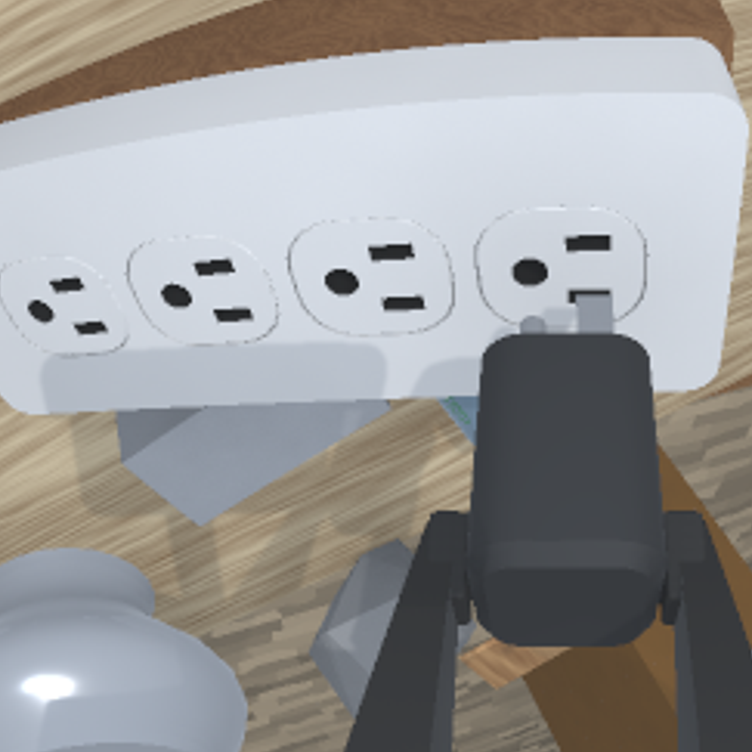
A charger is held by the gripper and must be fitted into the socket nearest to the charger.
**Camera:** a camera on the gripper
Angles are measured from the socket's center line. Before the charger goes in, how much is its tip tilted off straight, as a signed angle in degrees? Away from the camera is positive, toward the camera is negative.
-2°

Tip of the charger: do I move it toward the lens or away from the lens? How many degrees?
Away from the lens, 2°

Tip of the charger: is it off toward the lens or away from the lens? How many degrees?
Toward the lens, 2°

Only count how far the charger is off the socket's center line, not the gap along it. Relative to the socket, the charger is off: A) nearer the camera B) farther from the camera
B

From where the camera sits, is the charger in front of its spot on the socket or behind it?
behind
